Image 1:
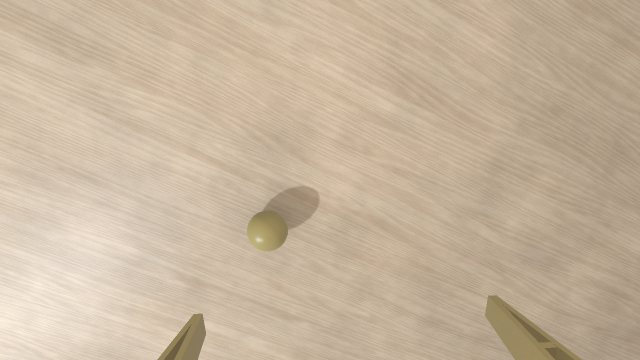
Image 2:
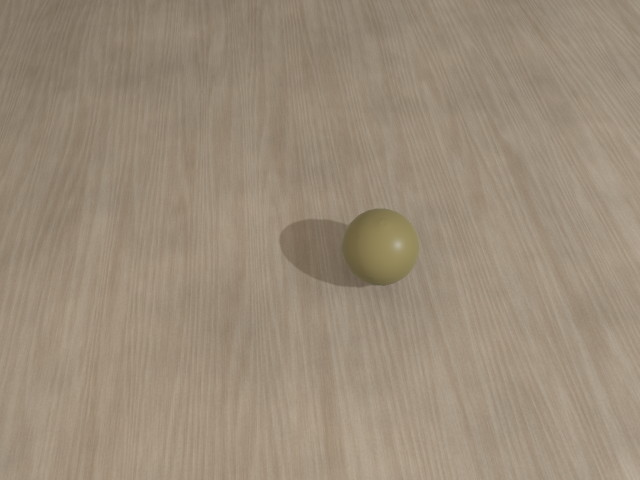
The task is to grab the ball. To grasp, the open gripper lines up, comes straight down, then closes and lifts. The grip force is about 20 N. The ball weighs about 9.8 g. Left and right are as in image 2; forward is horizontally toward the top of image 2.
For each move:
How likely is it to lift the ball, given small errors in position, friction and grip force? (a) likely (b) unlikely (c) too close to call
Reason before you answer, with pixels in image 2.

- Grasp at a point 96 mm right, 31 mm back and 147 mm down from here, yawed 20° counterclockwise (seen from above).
Open fingertips: (376, 242) and (576, 352)
Their height above the table: 20 mm
Way in: a finger hits the ball at (380, 222).
Answer: b
